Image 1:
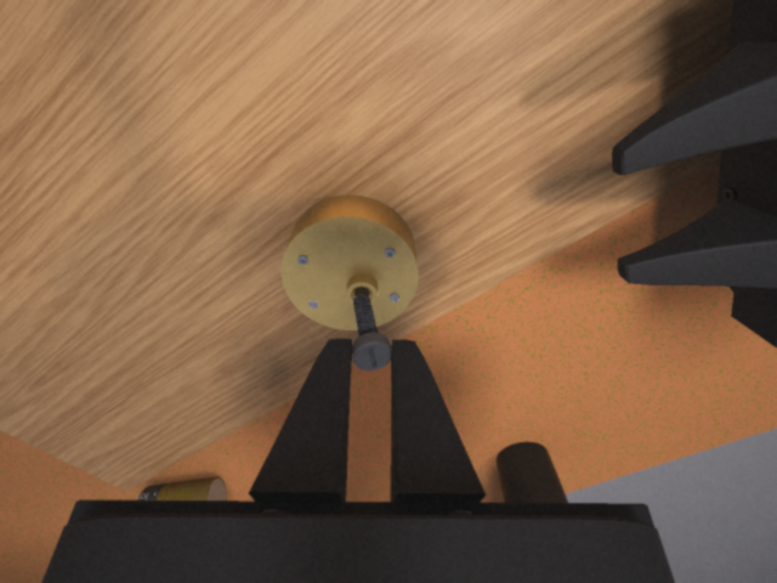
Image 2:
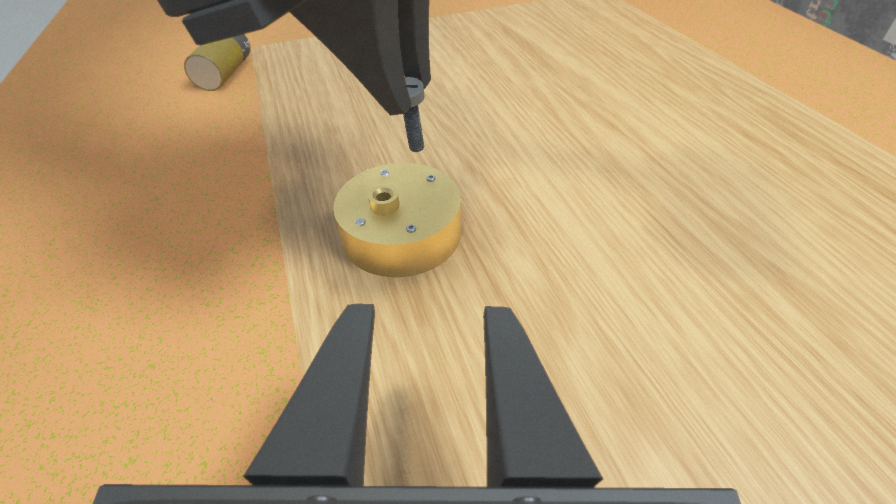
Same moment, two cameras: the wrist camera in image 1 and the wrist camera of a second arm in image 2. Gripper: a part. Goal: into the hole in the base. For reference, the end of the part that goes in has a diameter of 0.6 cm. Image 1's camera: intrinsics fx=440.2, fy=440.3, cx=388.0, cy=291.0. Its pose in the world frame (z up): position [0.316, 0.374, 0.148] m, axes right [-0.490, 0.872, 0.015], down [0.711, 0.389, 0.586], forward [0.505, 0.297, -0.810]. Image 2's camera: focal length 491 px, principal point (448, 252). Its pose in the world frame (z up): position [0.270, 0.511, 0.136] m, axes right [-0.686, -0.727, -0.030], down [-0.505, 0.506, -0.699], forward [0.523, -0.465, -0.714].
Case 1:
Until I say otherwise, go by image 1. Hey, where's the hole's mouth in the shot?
(361, 295)
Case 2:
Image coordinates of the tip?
(361, 300)
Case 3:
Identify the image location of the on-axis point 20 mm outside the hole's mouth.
(360, 327)
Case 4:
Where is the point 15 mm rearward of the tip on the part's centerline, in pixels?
(367, 329)
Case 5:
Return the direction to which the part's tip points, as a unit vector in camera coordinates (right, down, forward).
[-0.17, -0.58, 0.80]
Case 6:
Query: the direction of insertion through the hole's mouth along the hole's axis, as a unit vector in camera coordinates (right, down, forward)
[-0.01, -0.59, 0.81]
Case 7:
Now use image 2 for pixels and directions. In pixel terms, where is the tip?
(416, 147)
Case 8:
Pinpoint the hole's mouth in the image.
(383, 194)
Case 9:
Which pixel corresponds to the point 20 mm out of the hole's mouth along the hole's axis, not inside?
(376, 155)
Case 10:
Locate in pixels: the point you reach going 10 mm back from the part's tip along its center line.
(413, 126)
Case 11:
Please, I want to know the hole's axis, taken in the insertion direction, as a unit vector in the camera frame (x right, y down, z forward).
[0.03, 0.70, 0.71]
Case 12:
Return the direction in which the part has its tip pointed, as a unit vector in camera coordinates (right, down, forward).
[0.08, 0.58, 0.81]
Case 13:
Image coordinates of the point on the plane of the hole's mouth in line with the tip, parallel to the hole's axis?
(421, 203)
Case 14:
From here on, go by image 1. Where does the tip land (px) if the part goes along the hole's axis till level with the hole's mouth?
(364, 256)
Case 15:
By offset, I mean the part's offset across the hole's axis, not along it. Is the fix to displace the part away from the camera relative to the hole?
Yes
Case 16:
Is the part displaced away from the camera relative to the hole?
No
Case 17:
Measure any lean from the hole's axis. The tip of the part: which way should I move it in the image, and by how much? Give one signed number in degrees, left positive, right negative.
-9°
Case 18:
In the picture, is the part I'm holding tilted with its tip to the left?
Yes
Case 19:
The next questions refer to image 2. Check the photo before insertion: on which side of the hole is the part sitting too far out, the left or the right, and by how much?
The right, 16.0 mm
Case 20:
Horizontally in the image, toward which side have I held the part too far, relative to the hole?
The right.
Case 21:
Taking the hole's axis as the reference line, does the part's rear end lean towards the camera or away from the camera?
Towards
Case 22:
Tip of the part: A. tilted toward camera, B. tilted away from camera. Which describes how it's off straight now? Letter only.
B
